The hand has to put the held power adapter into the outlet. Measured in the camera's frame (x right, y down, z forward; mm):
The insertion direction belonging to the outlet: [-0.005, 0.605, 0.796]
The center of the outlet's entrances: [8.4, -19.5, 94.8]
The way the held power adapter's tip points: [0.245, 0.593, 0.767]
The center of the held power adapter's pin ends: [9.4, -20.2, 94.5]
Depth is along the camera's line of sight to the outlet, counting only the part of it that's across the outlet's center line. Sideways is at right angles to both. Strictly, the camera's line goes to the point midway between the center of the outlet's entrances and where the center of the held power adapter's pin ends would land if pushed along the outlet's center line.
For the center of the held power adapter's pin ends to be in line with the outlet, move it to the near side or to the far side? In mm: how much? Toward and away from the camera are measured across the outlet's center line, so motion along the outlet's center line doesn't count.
Near side, 0.5 mm

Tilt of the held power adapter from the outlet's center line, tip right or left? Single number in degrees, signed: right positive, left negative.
14

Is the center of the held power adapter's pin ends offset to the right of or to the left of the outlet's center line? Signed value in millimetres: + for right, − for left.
1.0
